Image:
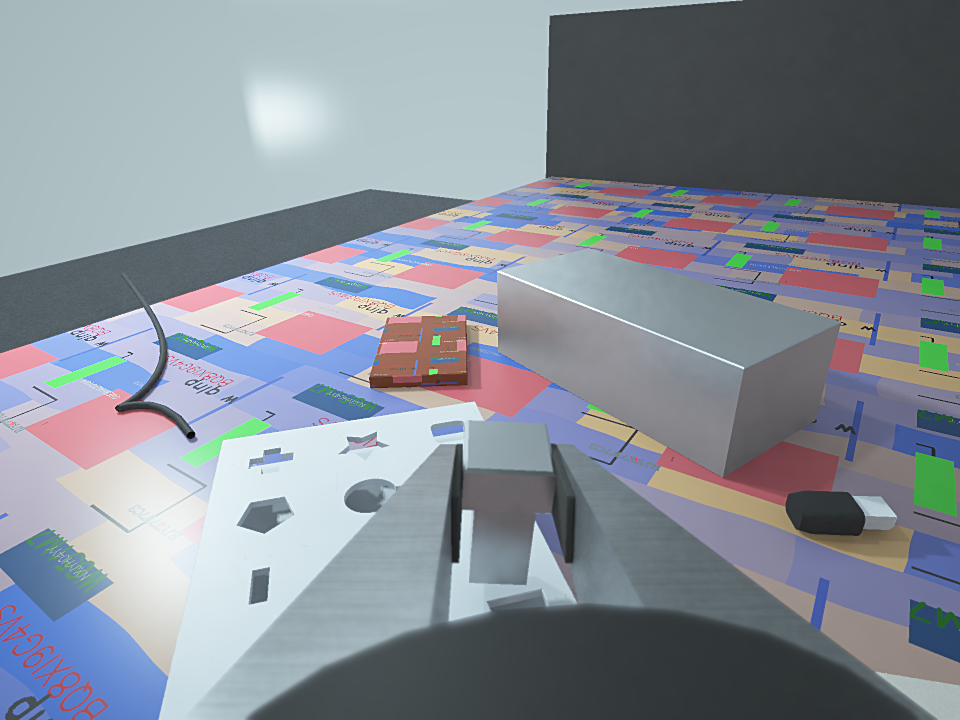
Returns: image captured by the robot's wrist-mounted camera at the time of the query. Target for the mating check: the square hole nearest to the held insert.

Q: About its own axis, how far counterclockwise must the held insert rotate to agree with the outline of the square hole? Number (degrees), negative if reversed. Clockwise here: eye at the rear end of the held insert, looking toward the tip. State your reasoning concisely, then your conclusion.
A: Across its tip, its midline runs from [472, 563] to [520, 565]
Matched to the square hole, that would run from [473, 568] to [519, 560]
So it's rolled about 14° clockwise
Answer: 14
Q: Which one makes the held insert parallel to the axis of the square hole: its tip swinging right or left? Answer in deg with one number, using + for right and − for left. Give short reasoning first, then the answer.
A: Tip at [496, 564]
30 mm back along its center line: [503, 493]
If it were straight, that would be at [495, 491]
The difference has a component of 8.2 px right
At about 3.27 px/mm, that's 8.2 / 3.27 = 2.5 mm
Its rear end leans asin(2.5 / 30) = 5° that way, so its tip points left
Answer: 5
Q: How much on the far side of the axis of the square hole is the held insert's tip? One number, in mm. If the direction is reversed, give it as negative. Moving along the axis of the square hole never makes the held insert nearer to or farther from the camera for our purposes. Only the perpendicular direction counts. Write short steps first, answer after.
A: Tip at [496, 564], square hole at [524, 618]
Gap along the axis ≈ 10.9 mm
Pushed straight in, it lands at [496, 588]
Its miss has a component of 29.3 px to the far side
Scale that way ≈ 2.48 px/mm
Offset = 29.3 / 2.48 = 11.8 mm
Answer: 11.8
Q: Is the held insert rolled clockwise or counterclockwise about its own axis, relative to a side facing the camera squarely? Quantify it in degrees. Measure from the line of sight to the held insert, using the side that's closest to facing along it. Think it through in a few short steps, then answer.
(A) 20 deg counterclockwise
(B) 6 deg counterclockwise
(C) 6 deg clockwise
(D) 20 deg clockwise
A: Across its tip, its midline runs from [472, 563] to [520, 565]
Square to the camera, that would run from [472, 561] to [520, 567]
So it's rolled about 6° counterclockwise
Answer: B
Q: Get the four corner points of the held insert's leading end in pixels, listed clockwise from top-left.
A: [472, 545], [519, 547], [522, 584], [472, 582]
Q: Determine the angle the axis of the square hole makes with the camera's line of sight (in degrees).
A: 40 deg
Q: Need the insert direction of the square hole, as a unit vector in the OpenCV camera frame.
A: [0.03, 0.90, 0.44]
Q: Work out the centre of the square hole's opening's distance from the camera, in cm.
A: 20.6 cm
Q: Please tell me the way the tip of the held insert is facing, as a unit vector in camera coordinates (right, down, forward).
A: [-0.06, 0.88, 0.46]
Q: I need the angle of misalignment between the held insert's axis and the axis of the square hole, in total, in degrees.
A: 5 deg
